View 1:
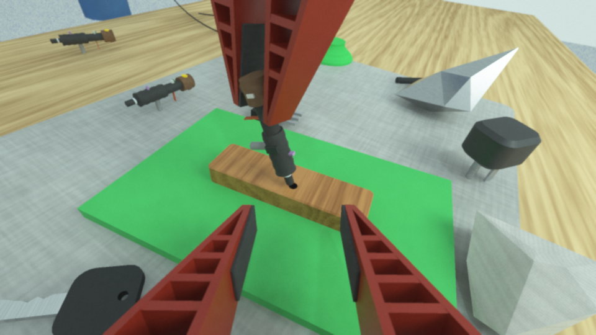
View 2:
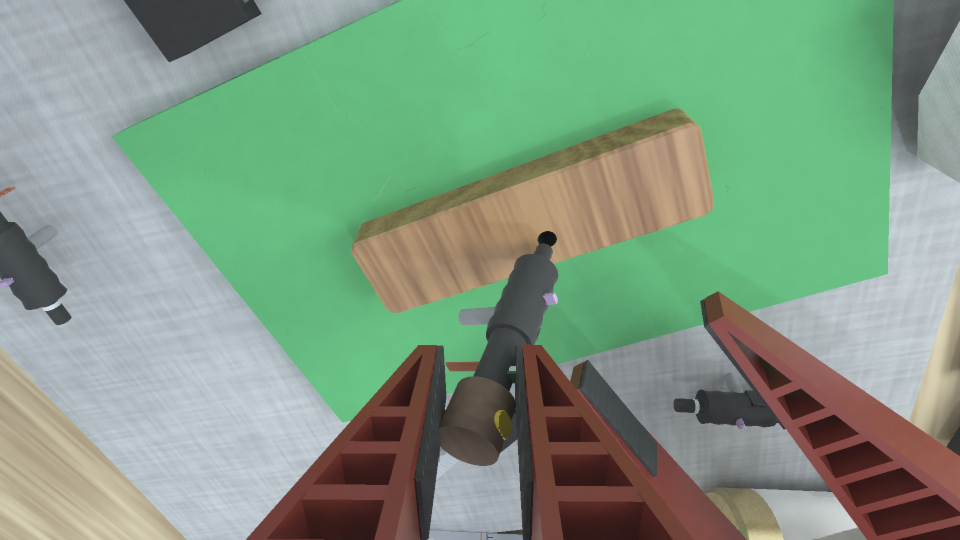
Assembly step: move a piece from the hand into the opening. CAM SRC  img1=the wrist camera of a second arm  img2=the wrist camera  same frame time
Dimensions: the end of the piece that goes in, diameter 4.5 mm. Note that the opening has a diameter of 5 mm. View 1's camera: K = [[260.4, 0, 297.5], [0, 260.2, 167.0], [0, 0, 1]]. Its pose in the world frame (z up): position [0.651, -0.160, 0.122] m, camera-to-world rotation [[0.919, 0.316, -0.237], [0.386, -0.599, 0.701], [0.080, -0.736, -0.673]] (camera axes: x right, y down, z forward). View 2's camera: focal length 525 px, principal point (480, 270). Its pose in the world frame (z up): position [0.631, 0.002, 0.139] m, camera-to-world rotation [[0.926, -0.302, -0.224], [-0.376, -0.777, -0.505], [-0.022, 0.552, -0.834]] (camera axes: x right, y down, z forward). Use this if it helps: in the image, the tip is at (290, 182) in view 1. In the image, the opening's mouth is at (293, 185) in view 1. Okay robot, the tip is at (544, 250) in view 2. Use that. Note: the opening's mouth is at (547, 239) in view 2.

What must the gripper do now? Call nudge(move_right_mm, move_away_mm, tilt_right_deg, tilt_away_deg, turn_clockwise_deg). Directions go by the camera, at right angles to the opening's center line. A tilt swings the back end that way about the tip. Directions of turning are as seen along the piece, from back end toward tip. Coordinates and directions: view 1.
nudge(1.7, 0.6, 19, -6, 0)
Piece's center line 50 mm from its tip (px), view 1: (259, 94)
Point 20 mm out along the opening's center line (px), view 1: (295, 157)
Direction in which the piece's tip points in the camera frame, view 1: [0.25, 0.79, 0.56]
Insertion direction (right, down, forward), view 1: [-0.08, 0.74, 0.67]
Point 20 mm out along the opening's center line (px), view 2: (554, 283)
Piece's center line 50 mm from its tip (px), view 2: (481, 409)
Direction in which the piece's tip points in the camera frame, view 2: [0.33, -0.64, 0.70]
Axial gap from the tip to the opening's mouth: 2.8 mm
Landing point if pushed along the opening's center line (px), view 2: (543, 244)
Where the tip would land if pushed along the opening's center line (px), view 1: (289, 186)
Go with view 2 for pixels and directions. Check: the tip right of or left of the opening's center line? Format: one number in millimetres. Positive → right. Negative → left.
-1.1
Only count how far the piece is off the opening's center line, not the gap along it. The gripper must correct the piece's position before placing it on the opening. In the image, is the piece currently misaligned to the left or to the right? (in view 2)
To the left
